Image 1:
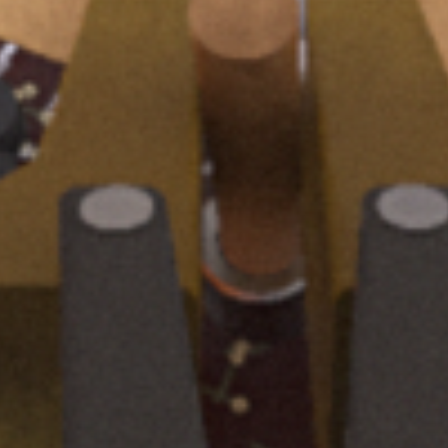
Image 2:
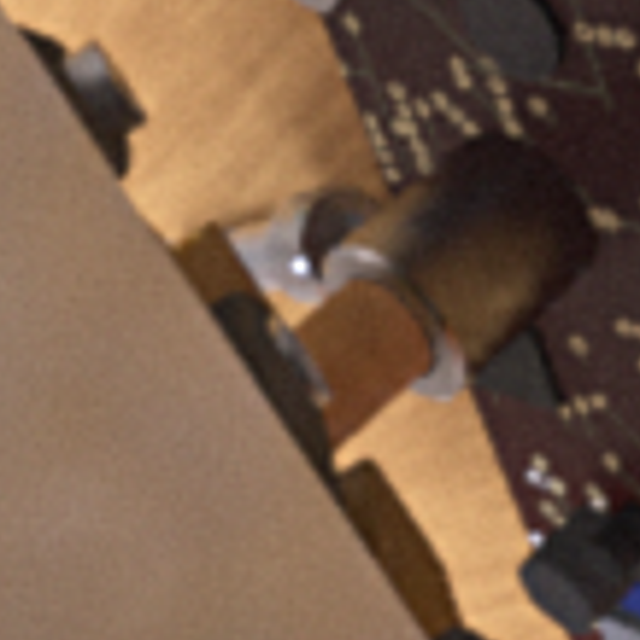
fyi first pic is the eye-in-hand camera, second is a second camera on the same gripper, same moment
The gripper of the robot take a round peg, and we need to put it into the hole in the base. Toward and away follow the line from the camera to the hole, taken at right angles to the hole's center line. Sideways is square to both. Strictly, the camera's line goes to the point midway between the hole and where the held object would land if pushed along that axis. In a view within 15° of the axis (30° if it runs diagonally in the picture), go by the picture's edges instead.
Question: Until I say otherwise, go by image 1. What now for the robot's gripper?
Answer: It's lined up and straight, so slide it straight in.
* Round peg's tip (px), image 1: x=261, y=235
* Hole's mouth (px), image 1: x=259, y=235
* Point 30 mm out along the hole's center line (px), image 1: x=249, y=94
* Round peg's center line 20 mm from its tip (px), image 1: x=254, y=146
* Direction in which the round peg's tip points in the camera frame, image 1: [0.05, 0.52, 0.85]
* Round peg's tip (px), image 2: x=385, y=327
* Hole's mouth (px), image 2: x=388, y=327
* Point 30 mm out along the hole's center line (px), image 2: x=45, y=628
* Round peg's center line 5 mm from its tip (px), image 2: x=332, y=373
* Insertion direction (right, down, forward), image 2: [0.69, -0.58, 0.43]
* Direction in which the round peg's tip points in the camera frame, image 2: [0.69, -0.58, 0.43]
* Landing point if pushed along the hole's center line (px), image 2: x=386, y=325
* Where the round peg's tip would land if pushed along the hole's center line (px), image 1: x=261, y=235
